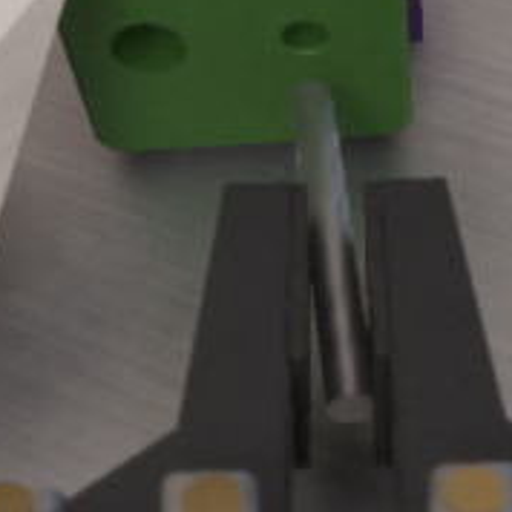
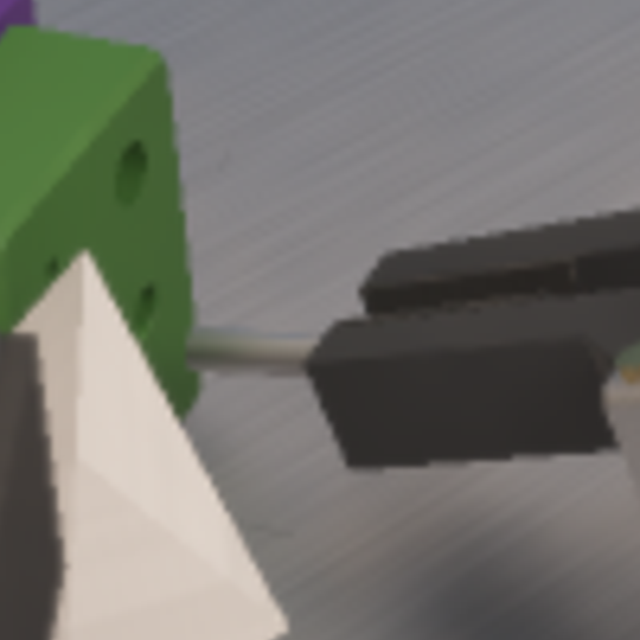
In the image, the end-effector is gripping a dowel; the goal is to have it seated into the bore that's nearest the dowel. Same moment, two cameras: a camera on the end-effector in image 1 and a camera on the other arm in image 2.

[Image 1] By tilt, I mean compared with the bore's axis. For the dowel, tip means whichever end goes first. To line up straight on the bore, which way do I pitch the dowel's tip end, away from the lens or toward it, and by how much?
Toward the lens, 6°

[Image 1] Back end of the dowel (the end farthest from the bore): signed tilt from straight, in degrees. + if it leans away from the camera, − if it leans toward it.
-6°

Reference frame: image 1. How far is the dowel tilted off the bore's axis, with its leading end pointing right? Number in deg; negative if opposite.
-5

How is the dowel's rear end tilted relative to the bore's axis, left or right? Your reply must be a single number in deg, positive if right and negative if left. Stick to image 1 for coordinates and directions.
5

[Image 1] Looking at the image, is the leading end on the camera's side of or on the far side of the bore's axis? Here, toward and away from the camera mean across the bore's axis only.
far side

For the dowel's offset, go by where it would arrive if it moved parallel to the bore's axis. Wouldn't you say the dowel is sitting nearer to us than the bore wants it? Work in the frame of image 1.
No
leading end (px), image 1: (310, 96)
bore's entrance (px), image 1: (304, 38)
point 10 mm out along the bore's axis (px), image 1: (305, 109)
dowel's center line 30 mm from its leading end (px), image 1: (340, 320)
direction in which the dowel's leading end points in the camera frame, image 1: [-0.12, -0.70, 0.71]
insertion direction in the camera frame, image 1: [-0.03, -0.77, 0.64]
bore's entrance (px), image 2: (146, 310)
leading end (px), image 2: (193, 349)
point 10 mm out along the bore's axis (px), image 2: (232, 327)
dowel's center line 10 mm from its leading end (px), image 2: (281, 354)
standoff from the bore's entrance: 5 mm
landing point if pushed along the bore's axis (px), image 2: (151, 340)
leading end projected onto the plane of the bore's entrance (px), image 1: (310, 62)

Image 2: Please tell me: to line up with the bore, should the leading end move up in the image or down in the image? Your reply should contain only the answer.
up

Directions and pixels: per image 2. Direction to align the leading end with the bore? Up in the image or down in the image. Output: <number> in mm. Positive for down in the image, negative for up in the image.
-3
